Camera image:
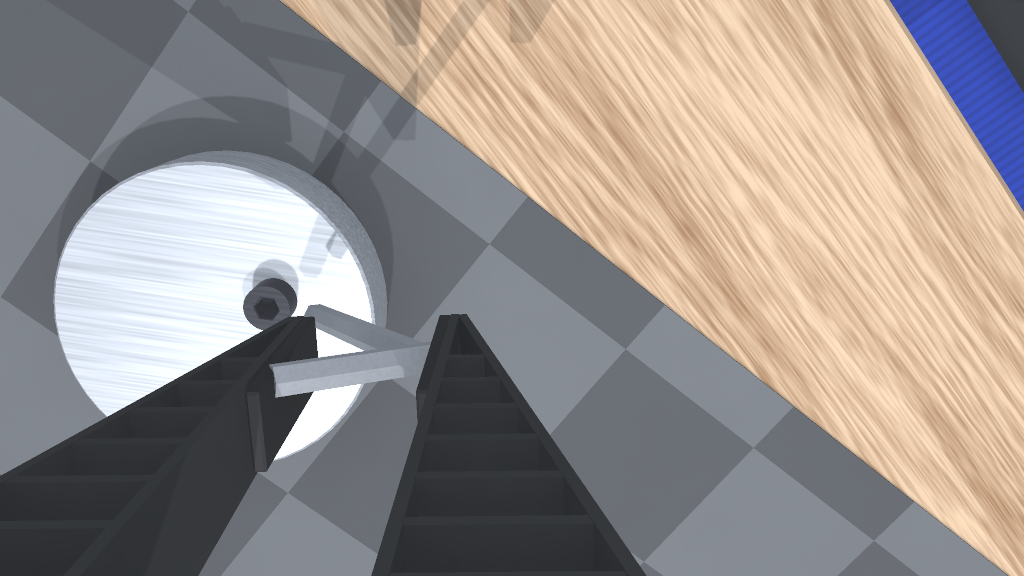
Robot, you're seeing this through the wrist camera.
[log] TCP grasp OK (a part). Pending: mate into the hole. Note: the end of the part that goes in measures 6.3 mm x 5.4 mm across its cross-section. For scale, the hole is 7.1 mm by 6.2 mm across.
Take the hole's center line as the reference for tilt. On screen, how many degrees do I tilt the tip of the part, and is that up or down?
10.1°, up

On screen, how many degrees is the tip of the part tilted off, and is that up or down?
10.1°, down

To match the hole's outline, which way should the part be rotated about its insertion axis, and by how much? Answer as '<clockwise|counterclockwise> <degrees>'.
clockwise 9.6

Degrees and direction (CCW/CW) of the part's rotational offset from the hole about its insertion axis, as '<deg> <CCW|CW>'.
9.6 CCW

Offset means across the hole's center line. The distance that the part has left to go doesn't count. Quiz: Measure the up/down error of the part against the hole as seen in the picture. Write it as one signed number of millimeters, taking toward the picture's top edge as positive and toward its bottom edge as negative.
+1.9 mm

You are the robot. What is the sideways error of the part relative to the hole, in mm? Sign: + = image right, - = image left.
+16.5 mm

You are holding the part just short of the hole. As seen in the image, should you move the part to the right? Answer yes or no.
No

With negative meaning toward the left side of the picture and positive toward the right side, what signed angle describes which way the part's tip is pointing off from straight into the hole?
-27.8°
